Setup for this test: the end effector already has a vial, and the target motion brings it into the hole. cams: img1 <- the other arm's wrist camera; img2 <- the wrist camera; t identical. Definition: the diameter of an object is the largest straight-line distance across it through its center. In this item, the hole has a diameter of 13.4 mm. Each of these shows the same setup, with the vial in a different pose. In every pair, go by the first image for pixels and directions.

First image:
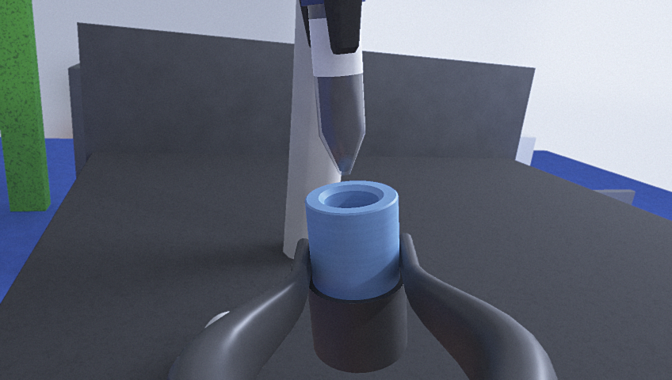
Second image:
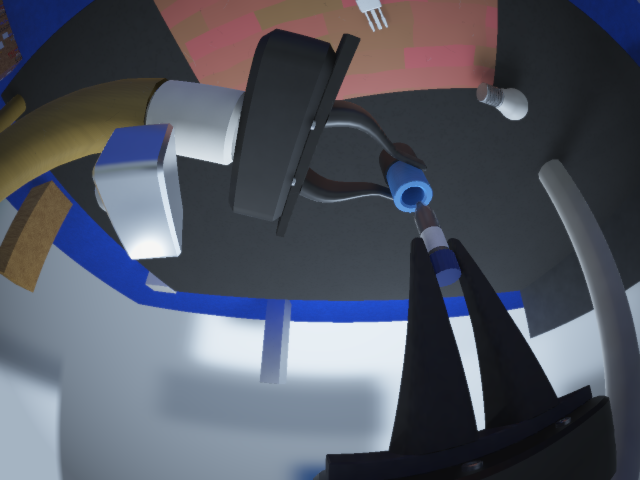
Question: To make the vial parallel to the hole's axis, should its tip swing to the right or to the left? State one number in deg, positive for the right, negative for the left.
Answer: 0
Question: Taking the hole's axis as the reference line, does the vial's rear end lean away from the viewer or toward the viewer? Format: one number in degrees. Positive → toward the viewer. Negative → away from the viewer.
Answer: 0
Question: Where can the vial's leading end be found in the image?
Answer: (344, 173)

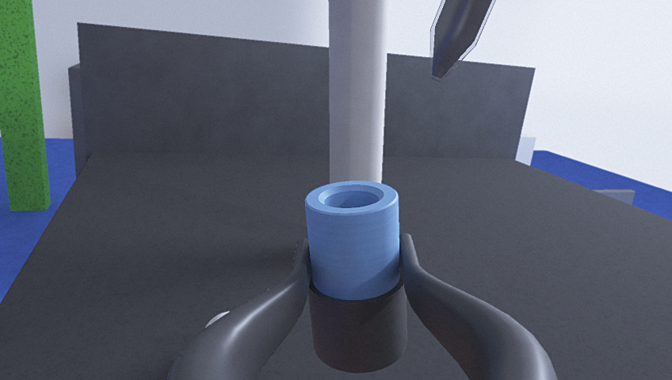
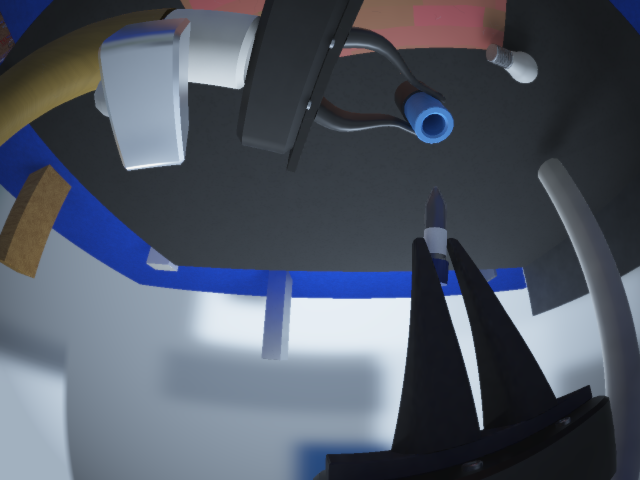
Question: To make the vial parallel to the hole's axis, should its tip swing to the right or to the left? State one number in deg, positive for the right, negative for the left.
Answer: 23
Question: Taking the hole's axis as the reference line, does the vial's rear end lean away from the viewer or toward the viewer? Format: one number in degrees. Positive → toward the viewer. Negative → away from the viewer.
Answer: 0
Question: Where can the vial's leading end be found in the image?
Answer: (435, 79)

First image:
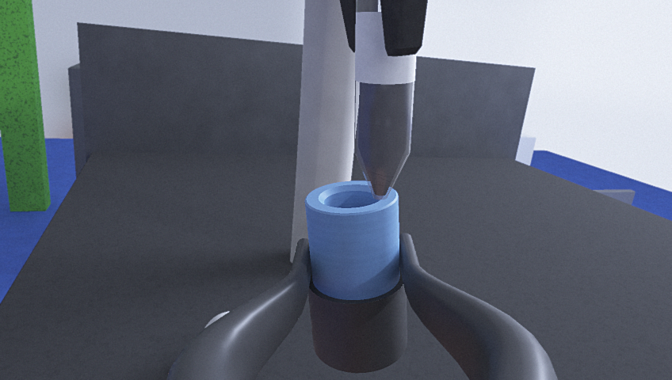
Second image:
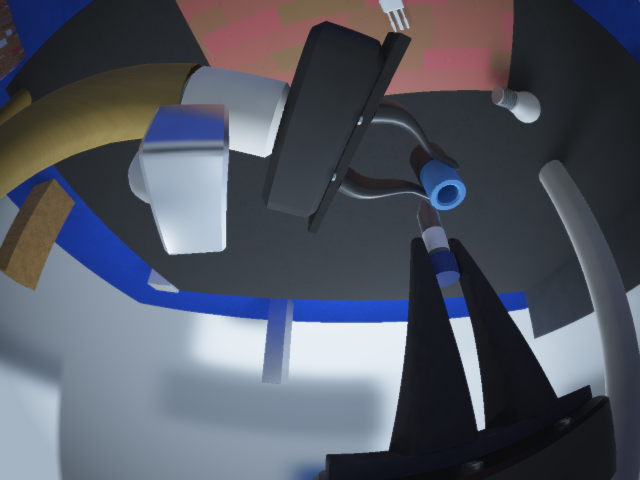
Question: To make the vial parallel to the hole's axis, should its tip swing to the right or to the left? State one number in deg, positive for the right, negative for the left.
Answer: 4
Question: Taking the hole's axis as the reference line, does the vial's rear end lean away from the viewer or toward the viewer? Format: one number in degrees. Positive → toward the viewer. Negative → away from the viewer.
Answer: 1
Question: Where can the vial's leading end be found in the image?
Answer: (380, 197)

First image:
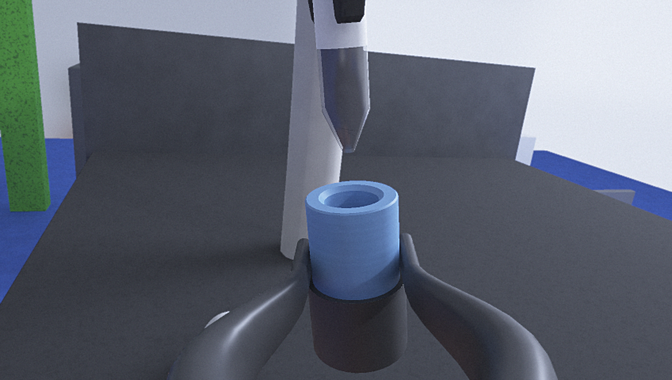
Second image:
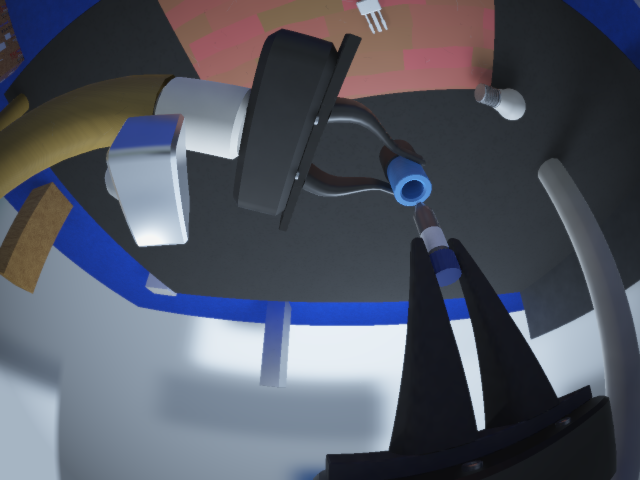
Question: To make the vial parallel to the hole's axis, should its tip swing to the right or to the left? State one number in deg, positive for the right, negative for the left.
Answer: 0
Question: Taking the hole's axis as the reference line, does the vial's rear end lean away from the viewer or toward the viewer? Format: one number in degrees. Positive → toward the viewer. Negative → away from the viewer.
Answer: 0
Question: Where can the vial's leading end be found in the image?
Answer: (348, 151)

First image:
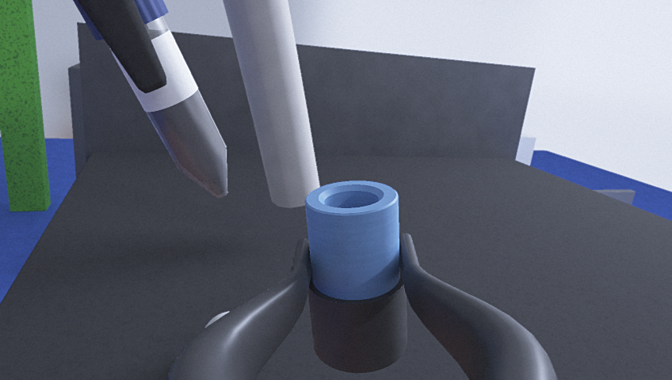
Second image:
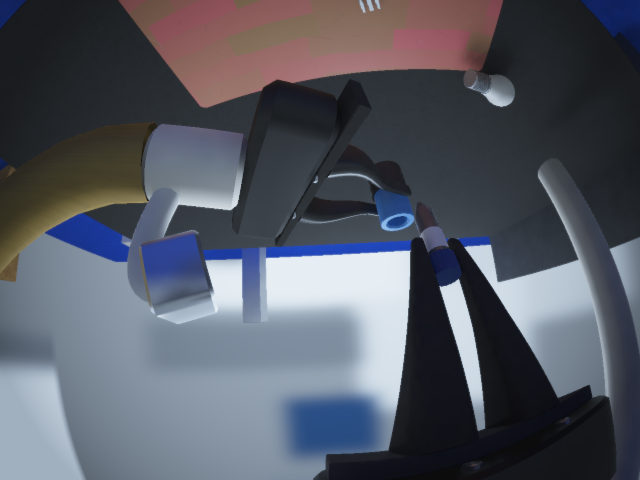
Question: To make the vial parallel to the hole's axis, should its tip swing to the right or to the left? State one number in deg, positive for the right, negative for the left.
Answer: -15
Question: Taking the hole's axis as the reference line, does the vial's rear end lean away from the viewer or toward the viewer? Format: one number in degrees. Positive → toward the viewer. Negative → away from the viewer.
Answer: 10
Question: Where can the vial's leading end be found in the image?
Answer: (221, 194)
